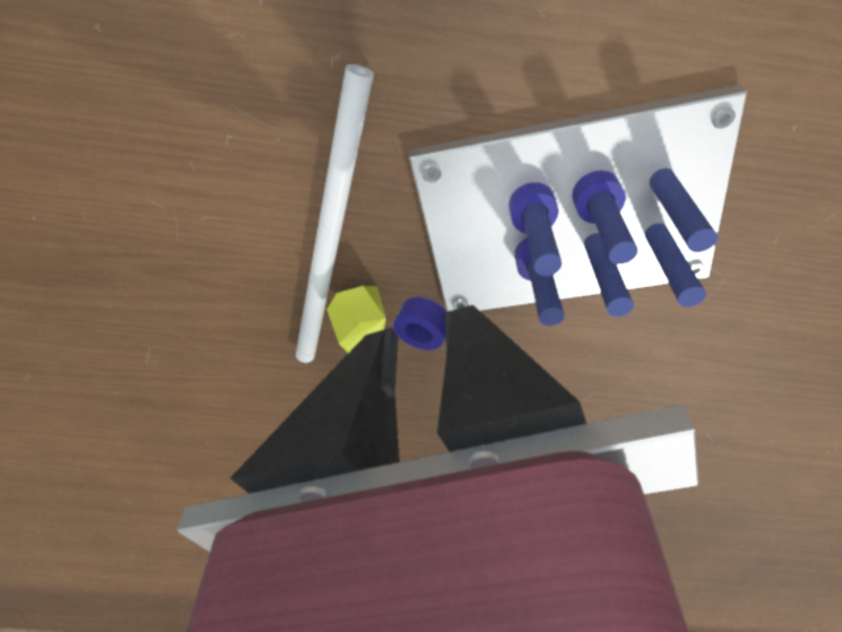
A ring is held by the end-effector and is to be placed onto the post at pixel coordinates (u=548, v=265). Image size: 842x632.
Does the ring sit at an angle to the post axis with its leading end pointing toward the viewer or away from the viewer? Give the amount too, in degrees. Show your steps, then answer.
Leading end at (426, 314)
10 mm back along its center line: (413, 342)
If it were straight, that would be at (426, 340)
The difference has a component of 2.2 px away from the viewer
At about 2.73 px/mm, that's 2.2 / 2.73 = 0.8 mm
Its rear end leans asin(0.8 / 10) = 5° that way, so its leading end points toward the viewer
Answer: Toward, 5°
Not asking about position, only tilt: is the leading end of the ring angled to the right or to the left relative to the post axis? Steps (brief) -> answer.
Leading end at (426, 314)
10 mm back along its center line: (413, 342)
If it were straight, that would be at (426, 340)
The difference has a component of 13.2 px to the left
At about 3.81 px/mm, that's 13.2 / 3.81 = 3.5 mm
Its rear end leans asin(3.5 / 10) = 20° that way, so its leading end points to the right
Answer: Right
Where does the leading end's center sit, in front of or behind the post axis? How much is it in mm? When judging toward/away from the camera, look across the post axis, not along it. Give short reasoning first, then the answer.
Leading end at (426, 314), post at (548, 265)
Gap along the axis ≈ 5.4 mm
Pushed straight on, it lands at (426, 301)
Its miss has a component of 20.2 px away from the viewer
Scale that way ≈ 2.83 px/mm
Offset = 20.2 / 2.83 = 7.1 mm
Answer: Behind, 7.1 mm
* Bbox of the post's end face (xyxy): [534, 254, 562, 276]
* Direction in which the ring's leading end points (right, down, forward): [0.34, -0.74, 0.58]
